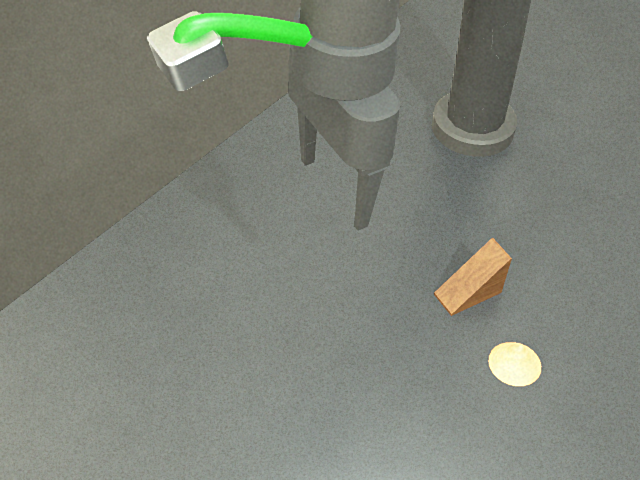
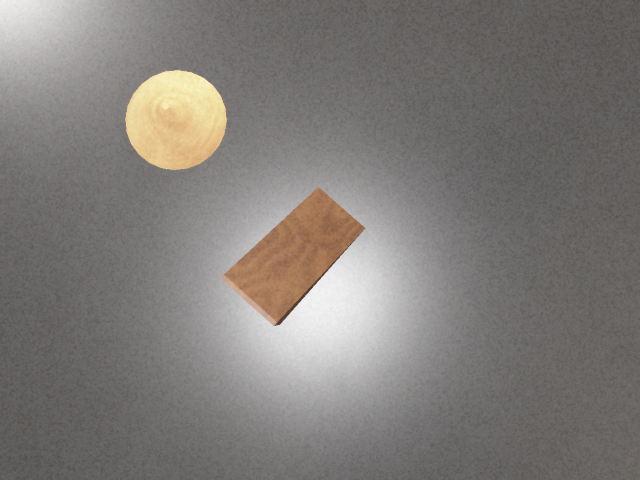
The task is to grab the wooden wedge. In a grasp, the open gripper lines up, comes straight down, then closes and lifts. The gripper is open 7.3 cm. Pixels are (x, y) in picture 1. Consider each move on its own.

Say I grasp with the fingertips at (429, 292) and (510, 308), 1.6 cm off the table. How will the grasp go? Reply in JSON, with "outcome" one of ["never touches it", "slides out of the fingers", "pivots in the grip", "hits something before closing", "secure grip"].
{"outcome": "slides out of the fingers"}

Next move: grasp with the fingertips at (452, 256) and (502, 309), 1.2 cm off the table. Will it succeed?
Yes.

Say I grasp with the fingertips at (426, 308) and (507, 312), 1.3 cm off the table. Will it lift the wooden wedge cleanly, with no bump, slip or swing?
No.

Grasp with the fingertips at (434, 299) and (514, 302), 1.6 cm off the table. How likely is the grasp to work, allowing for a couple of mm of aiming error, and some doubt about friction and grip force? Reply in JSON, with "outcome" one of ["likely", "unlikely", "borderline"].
{"outcome": "unlikely"}

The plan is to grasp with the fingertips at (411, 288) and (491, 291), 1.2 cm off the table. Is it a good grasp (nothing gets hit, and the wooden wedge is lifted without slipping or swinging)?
No

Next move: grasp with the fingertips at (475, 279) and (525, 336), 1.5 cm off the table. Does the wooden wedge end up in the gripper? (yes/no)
no
